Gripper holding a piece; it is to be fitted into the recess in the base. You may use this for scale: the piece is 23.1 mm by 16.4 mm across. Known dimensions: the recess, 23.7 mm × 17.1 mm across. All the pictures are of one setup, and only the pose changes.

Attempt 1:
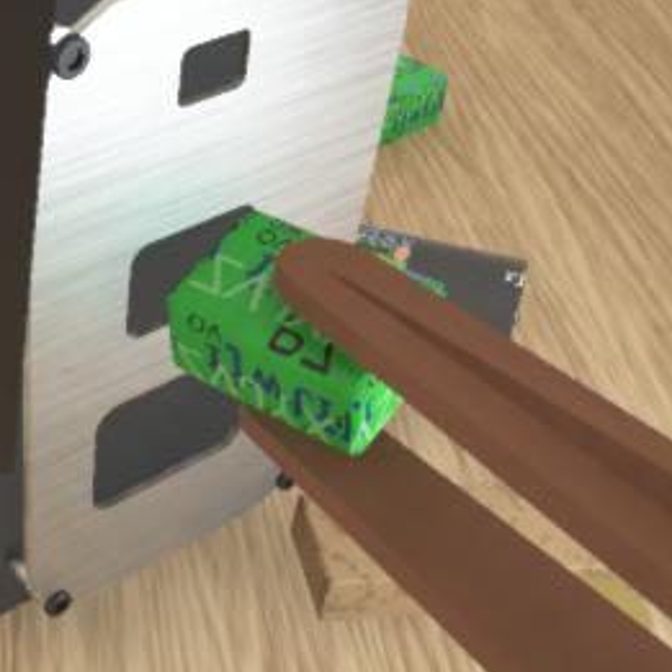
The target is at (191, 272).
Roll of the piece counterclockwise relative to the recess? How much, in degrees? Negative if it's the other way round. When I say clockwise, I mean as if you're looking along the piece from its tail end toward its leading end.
+13
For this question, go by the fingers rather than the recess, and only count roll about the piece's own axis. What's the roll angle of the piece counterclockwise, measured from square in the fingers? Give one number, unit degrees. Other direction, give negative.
+18
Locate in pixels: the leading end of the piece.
(213, 287)
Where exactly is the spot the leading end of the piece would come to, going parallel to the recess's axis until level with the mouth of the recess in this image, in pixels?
(200, 278)
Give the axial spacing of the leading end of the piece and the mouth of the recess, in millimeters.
2.9 mm

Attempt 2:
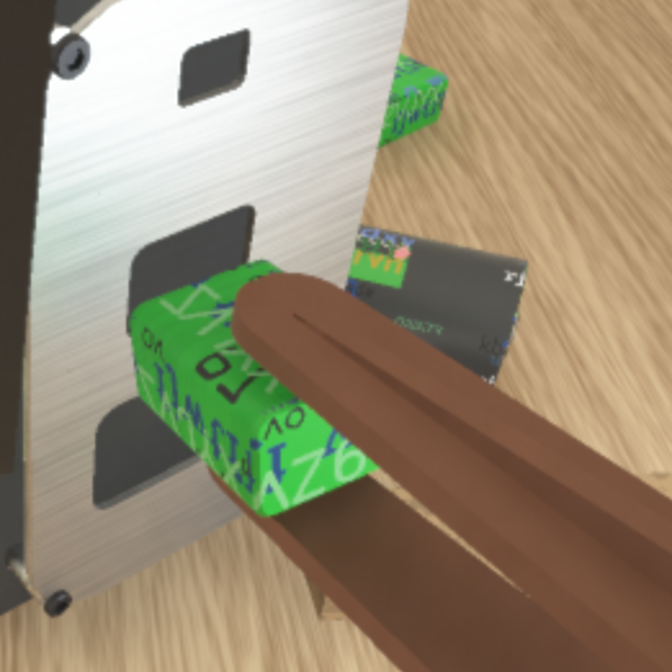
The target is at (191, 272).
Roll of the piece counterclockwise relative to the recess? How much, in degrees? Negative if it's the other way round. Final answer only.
+4
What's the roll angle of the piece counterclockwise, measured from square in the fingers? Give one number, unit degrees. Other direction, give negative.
+7
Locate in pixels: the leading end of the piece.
(202, 328)
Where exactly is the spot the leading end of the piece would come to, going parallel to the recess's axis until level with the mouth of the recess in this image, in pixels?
(154, 289)
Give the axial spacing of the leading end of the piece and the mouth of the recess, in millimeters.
11.1 mm

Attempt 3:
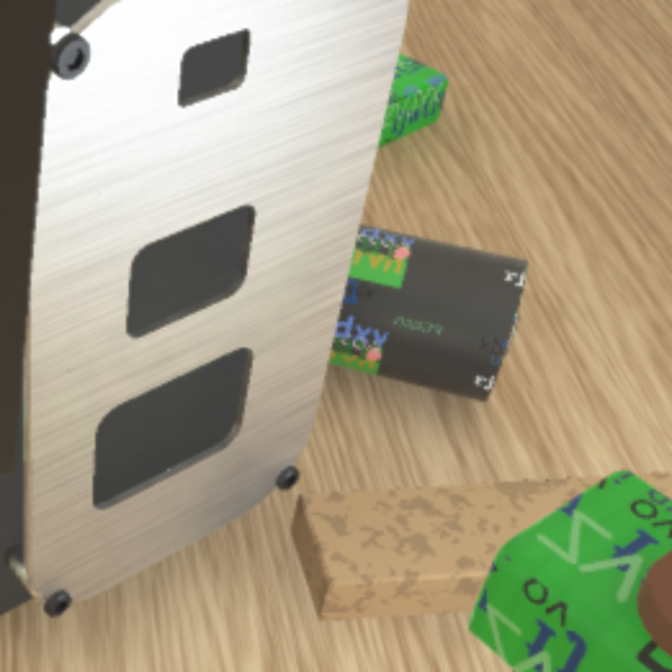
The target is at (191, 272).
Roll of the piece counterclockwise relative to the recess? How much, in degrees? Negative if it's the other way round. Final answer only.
0
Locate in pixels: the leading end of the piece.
(544, 547)
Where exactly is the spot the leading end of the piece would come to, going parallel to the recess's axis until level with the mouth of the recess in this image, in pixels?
(189, 273)
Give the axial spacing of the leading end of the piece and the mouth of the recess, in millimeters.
64.5 mm

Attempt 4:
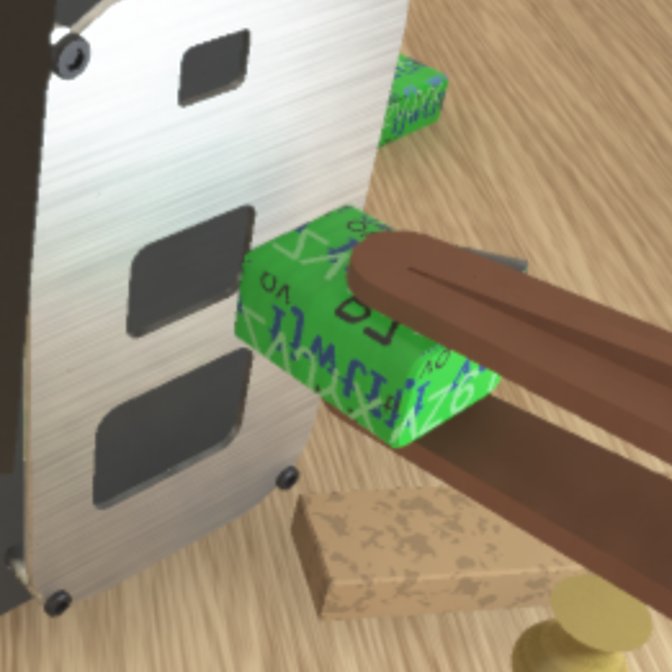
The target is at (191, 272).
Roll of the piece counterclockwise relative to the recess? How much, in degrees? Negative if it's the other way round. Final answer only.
0
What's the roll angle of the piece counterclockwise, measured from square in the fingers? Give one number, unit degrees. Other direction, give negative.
0
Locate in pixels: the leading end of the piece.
(290, 269)
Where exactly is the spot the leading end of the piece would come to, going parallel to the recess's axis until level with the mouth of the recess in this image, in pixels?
(253, 243)
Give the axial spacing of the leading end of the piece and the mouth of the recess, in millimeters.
8.2 mm

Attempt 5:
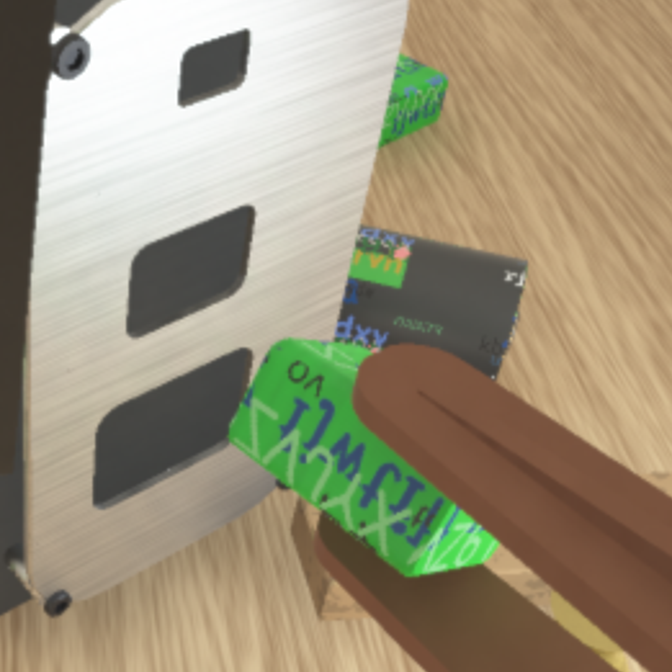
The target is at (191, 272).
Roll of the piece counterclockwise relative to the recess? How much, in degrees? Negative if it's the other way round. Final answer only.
-29
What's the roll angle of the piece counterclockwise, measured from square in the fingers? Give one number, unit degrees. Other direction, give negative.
-29
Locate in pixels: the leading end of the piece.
(293, 390)
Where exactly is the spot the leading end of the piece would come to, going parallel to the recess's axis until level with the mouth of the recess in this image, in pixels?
(179, 299)
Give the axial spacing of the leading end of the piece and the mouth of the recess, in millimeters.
24.9 mm

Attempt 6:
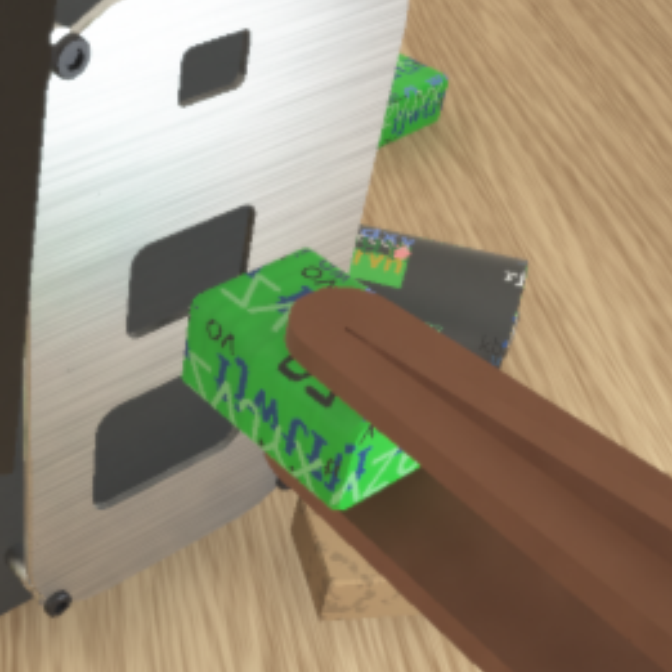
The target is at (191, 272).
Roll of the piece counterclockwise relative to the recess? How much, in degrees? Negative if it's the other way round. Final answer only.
0
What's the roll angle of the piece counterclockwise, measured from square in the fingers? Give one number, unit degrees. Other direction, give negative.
0
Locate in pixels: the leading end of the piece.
(244, 313)
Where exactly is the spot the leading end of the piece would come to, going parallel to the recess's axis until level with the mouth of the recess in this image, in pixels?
(191, 272)
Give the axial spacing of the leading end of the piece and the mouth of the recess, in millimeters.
12.0 mm

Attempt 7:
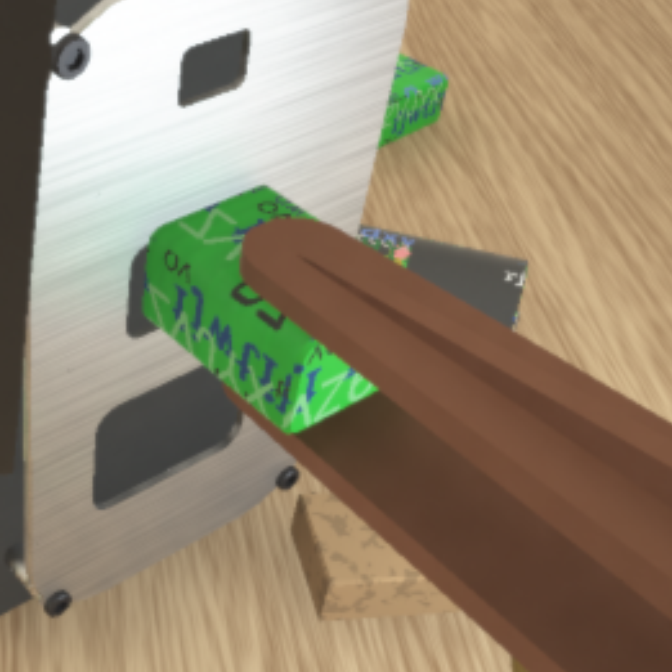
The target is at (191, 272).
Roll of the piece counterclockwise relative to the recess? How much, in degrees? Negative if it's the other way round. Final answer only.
0
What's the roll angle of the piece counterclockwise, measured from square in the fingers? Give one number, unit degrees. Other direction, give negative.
0
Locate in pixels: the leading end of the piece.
(203, 249)
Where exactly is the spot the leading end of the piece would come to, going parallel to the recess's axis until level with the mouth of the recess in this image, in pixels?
(200, 247)
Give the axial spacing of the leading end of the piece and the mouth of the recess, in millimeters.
0.7 mm

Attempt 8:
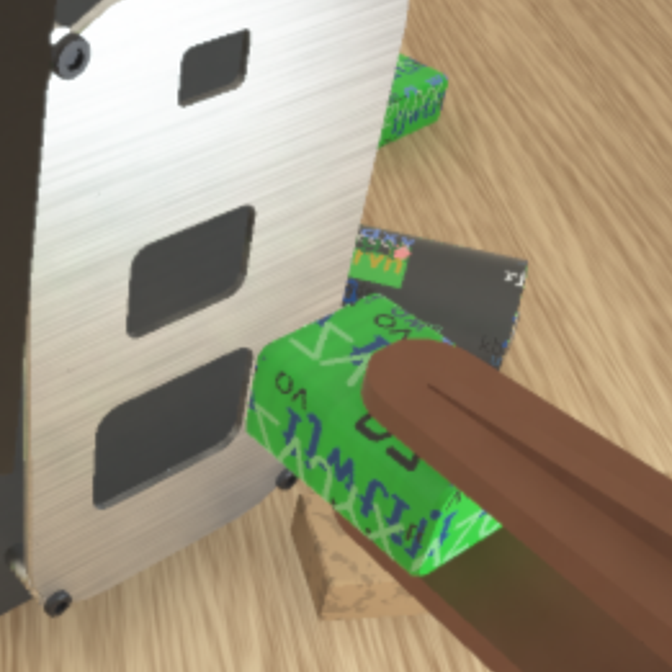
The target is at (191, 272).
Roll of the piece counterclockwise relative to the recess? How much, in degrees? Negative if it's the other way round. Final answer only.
0
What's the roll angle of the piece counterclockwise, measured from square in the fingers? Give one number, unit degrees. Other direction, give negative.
0
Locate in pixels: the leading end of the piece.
(310, 361)
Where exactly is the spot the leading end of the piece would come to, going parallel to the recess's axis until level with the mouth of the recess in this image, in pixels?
(192, 270)
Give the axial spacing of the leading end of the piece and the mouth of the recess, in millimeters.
25.2 mm
